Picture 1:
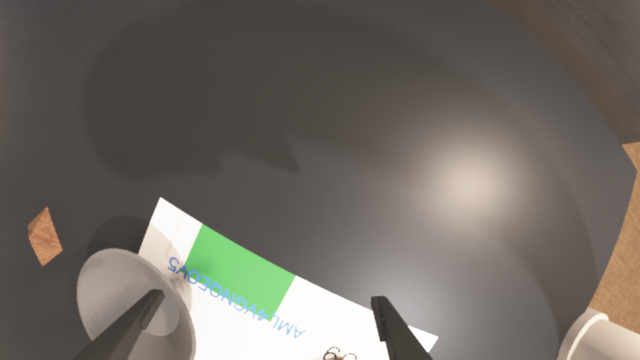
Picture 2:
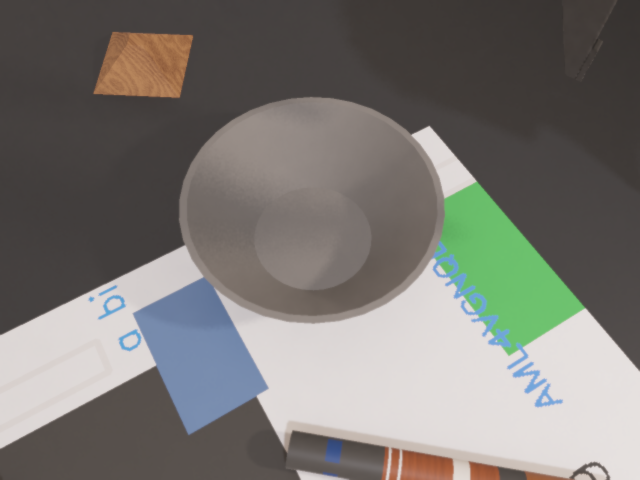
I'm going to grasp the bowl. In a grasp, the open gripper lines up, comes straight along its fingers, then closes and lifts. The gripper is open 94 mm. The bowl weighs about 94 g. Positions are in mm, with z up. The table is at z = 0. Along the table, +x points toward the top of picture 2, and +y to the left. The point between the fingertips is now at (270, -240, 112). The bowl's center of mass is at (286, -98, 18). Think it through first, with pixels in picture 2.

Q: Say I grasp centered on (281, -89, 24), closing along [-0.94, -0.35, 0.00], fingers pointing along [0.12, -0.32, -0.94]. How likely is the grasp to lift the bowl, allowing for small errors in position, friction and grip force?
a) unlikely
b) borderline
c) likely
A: Open fingertips: (266, 152) and (328, 308)
Their height above the table: 24 mm
Way in: a finger hits the bowl at (319, 312).
Answer: a
